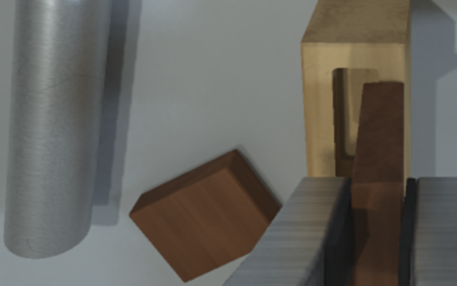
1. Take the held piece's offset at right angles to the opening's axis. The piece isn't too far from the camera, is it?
Yes, it is.

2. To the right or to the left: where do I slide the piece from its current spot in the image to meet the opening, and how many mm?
To the left, 6.5 mm

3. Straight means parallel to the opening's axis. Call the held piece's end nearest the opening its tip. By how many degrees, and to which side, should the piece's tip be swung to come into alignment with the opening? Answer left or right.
2.7 degrees, right

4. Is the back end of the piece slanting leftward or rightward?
It slants rightward.

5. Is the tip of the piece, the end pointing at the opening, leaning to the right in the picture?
No
